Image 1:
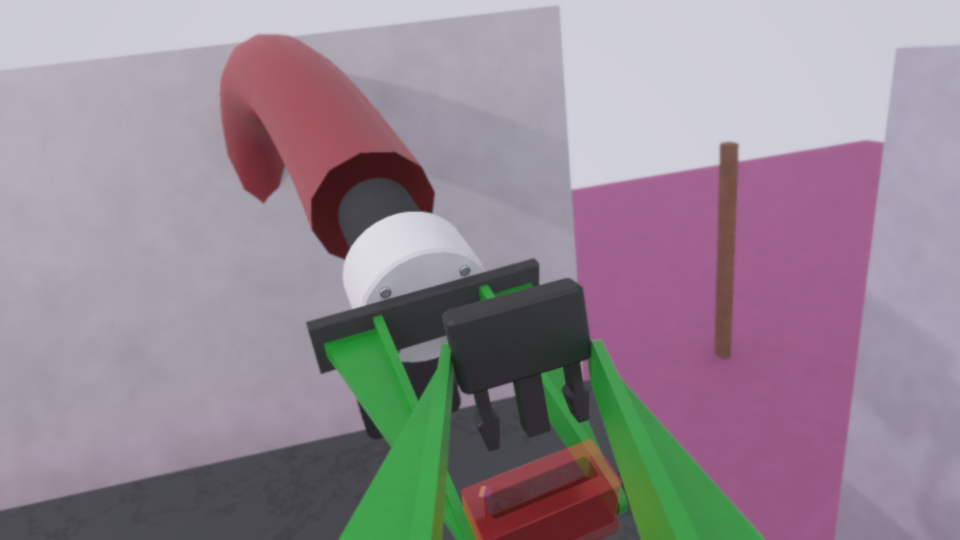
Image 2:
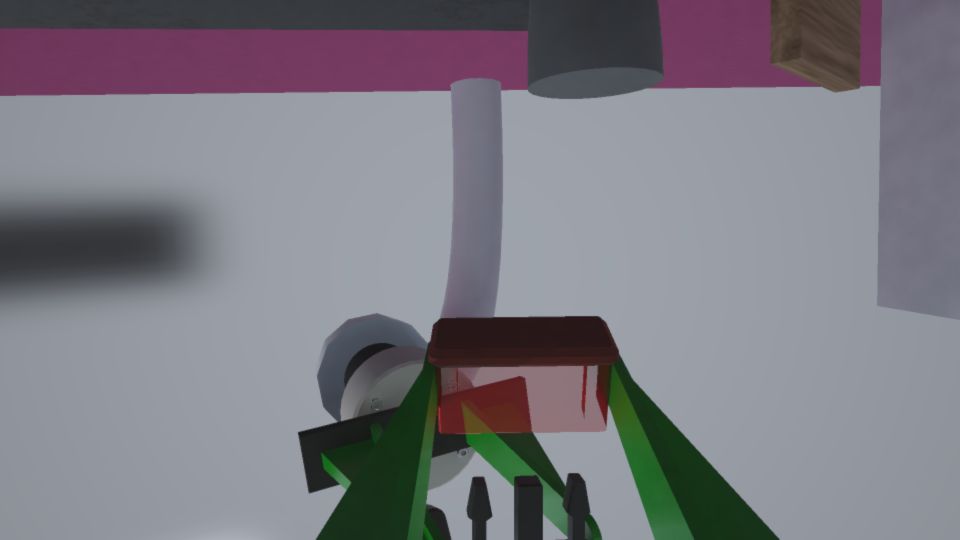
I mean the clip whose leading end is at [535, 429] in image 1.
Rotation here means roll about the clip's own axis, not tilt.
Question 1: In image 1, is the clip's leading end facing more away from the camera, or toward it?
away
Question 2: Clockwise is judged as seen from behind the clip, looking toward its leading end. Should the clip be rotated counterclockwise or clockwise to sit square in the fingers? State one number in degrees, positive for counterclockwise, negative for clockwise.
-14
